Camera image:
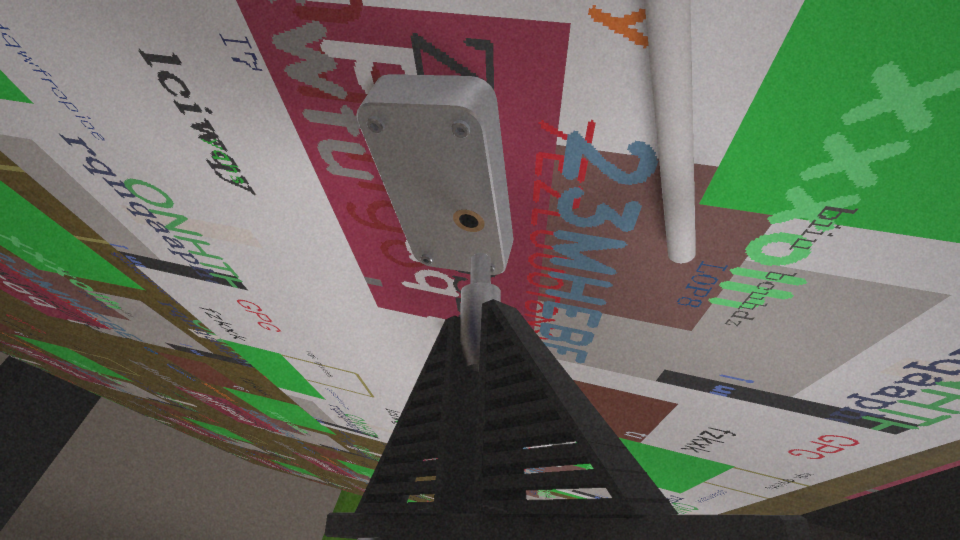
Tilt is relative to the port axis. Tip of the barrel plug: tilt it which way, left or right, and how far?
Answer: 16° to the right
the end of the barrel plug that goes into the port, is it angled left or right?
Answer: left
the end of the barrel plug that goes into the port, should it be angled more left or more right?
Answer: right
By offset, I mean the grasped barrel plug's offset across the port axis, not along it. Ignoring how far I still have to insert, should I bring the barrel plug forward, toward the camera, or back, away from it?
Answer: I should bring it forward.
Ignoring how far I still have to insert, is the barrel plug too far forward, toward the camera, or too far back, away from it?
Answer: It's too far back.
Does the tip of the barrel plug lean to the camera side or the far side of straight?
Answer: It leans to the camera side, by 3°.
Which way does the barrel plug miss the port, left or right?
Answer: right
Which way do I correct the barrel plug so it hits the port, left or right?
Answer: left
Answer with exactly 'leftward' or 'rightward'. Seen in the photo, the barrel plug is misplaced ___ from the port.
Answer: rightward
